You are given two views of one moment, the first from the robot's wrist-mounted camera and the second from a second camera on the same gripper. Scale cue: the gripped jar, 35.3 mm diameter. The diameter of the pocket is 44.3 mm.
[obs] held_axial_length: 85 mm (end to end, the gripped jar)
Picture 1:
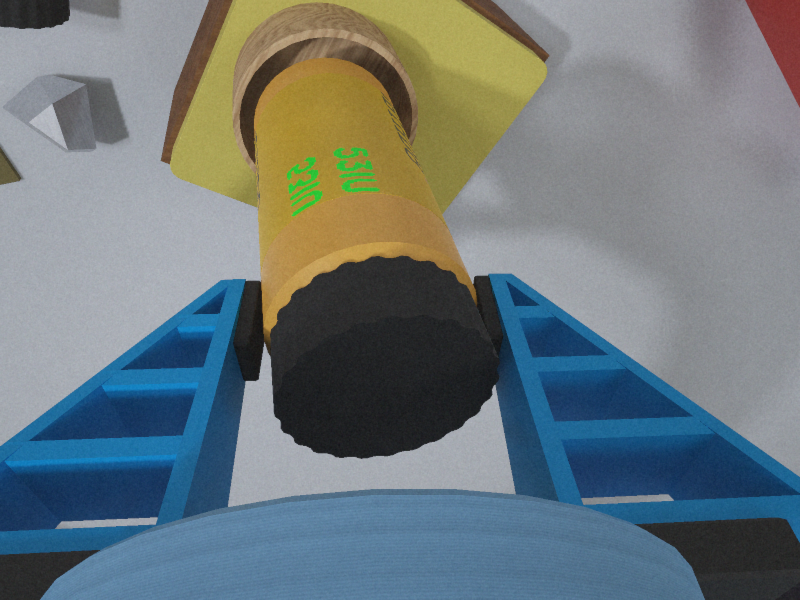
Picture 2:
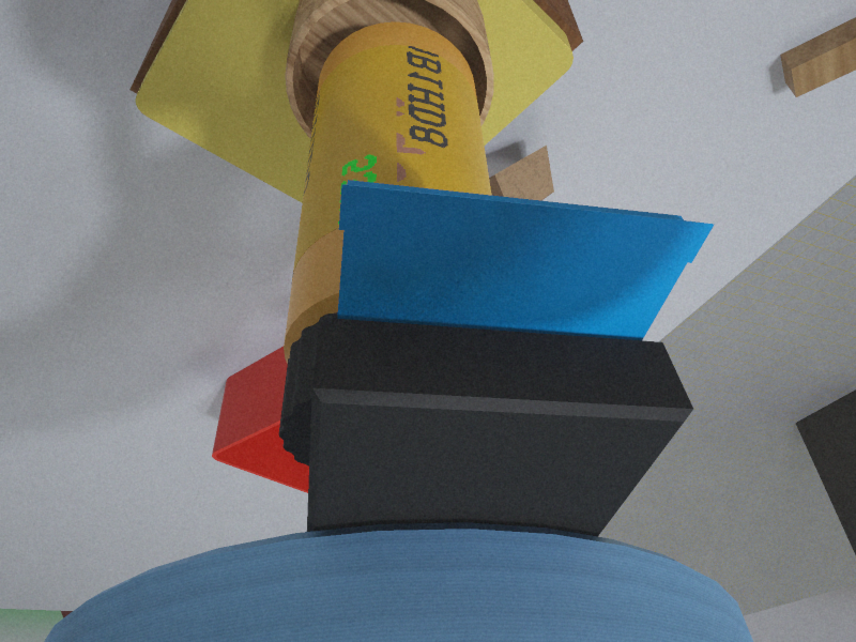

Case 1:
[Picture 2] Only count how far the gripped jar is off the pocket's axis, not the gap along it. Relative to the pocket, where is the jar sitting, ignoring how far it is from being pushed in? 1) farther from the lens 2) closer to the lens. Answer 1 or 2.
2

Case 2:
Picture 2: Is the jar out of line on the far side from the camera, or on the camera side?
On the camera side, 0.8 mm.

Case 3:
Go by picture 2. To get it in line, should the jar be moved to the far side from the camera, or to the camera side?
To the far side from the camera, 0.8 mm.

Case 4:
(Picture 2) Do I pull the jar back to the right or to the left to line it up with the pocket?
left
